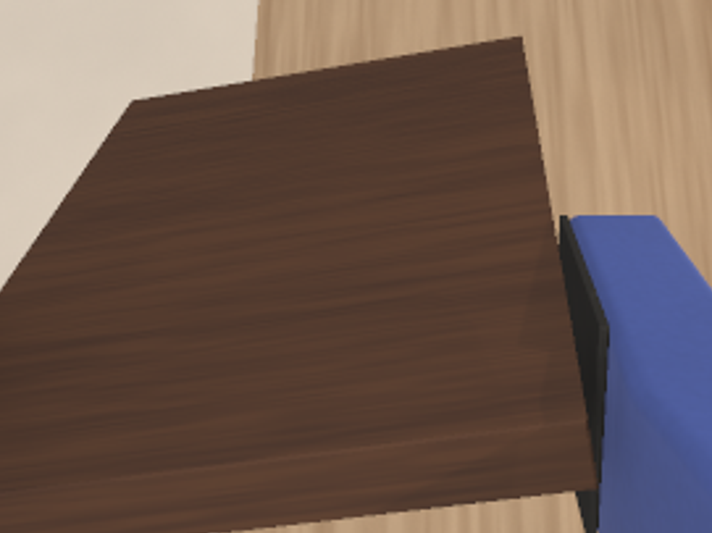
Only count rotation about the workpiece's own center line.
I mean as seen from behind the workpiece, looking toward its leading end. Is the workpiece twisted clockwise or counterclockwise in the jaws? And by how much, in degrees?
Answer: Counterclockwise, 11°

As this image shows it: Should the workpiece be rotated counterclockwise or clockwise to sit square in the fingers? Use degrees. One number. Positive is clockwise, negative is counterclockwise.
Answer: 11

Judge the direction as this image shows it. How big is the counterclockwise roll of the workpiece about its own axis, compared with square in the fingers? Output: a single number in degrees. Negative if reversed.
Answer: 11
